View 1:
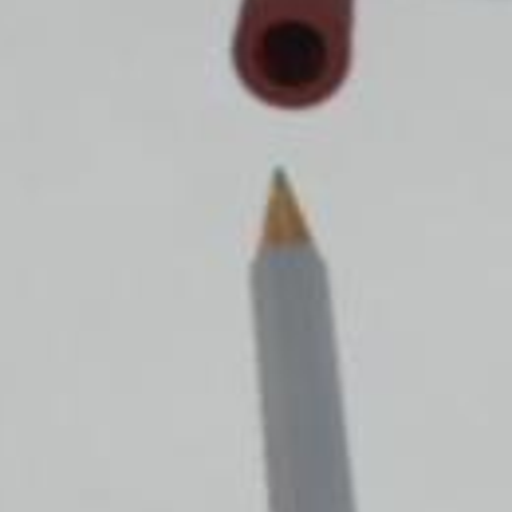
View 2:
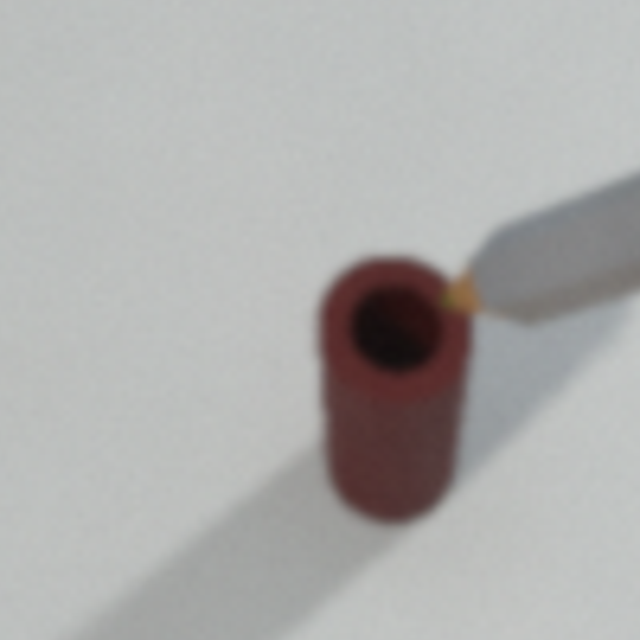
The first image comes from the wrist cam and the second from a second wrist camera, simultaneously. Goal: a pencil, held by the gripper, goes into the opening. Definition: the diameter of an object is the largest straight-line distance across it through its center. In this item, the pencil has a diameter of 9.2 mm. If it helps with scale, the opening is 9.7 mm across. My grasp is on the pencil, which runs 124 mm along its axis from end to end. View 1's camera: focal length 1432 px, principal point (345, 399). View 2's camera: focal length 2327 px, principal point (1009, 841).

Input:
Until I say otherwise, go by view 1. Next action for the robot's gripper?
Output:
Tilt the pencil's rear end 10° to the left and 22° nearer to the camera, pivoting on its leading end. Shift the pencil 0.006 m nearer to the camera. Then slide it straight in.
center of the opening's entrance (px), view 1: (291, 54)
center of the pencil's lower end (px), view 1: (278, 169)
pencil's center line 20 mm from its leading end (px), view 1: (291, 303)
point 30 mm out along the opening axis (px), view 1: (276, 159)
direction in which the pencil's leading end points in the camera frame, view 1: [-0.10, -0.86, 0.50]
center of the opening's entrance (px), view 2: (396, 329)
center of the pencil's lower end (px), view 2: (446, 300)
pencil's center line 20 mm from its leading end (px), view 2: (541, 267)
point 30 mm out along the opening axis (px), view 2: (400, 226)
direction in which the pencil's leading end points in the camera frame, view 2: [-0.62, -0.03, 0.79]
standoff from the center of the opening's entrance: 0.021 m
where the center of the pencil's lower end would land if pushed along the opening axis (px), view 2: (439, 367)
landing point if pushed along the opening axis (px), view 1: (288, 95)

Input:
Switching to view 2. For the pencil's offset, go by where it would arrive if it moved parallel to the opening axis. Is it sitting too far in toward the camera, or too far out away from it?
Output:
Too far in toward the camera

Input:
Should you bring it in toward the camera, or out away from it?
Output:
Out away from it
